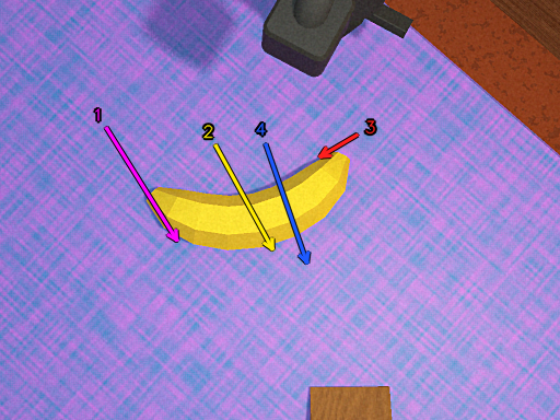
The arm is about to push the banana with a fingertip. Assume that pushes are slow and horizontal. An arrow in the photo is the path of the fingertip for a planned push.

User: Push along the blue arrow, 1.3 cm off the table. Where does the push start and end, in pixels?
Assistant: From (265, 144) to (306, 262)

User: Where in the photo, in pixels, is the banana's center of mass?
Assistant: (254, 209)

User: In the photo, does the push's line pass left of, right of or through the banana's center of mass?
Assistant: Right of it

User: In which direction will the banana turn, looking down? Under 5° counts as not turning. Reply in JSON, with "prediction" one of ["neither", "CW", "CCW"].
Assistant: {"prediction": "CW"}
